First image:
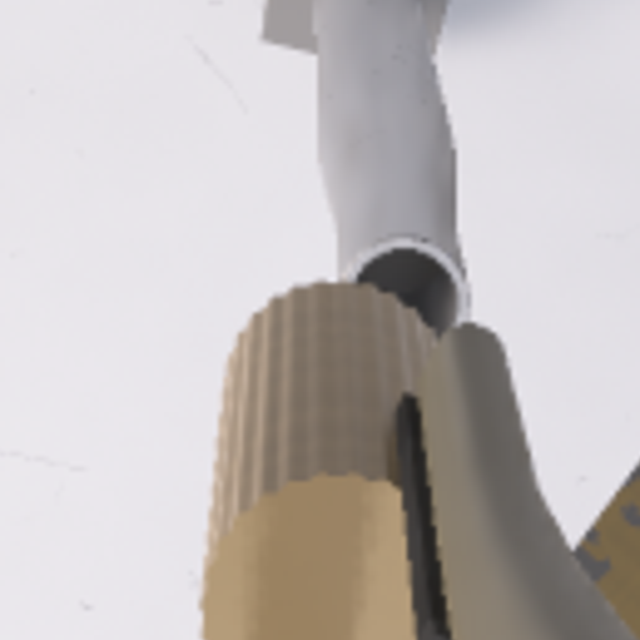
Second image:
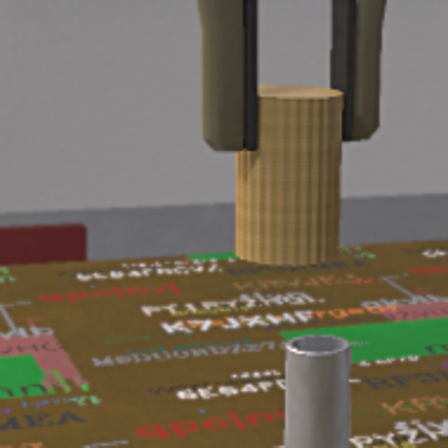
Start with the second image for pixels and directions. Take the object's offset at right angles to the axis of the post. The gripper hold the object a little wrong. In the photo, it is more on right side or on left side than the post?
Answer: Left side
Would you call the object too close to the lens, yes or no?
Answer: No
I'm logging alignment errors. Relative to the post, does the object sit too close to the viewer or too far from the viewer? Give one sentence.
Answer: It sits too far from the viewer.
